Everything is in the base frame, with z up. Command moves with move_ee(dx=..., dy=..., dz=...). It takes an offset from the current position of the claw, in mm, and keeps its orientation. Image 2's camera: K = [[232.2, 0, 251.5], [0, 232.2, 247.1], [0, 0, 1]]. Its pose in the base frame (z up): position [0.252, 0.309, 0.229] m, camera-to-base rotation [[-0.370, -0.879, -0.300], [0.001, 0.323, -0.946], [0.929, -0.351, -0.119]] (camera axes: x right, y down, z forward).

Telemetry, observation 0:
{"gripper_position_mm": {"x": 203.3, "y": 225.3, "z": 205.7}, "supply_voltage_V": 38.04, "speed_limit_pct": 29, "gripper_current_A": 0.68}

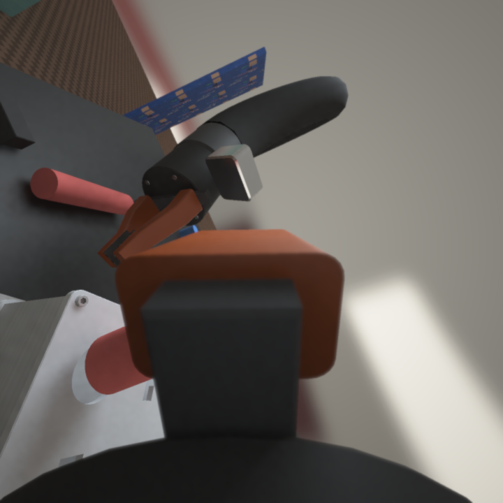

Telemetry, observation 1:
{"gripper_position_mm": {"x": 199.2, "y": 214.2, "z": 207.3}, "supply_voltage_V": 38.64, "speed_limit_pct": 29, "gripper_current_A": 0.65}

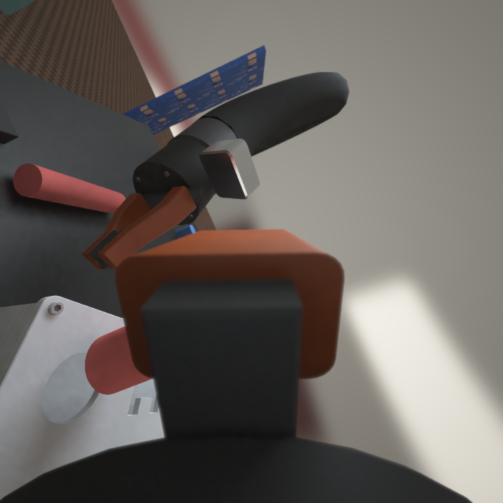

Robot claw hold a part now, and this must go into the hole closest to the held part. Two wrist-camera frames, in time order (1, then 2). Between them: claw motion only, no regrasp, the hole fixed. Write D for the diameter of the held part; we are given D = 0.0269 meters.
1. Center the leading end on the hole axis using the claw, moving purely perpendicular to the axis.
move_ee(dx=-2.8, dy=9.5, dz=-2.3)

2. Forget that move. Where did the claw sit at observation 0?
{"x": 203.3, "y": 225.3, "z": 205.7}
